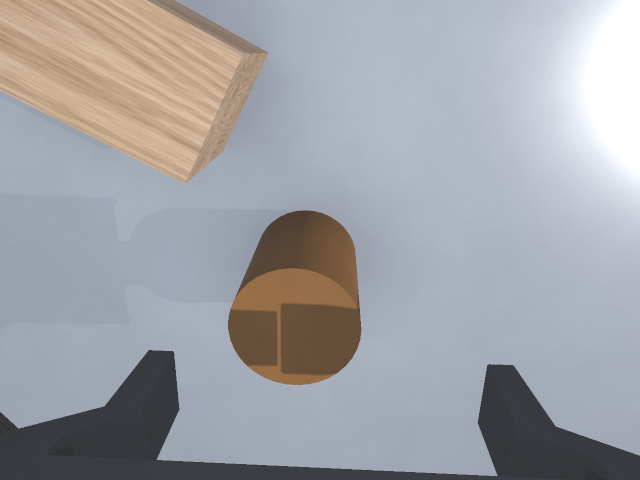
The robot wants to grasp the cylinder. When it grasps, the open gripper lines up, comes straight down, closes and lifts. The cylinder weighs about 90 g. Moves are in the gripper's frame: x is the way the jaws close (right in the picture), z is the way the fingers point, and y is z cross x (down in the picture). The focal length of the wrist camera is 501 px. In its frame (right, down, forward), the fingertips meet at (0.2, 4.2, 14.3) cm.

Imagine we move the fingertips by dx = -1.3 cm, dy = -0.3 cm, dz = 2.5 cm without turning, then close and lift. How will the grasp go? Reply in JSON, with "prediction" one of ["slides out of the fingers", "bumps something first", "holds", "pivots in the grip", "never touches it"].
{"prediction": "never touches it"}
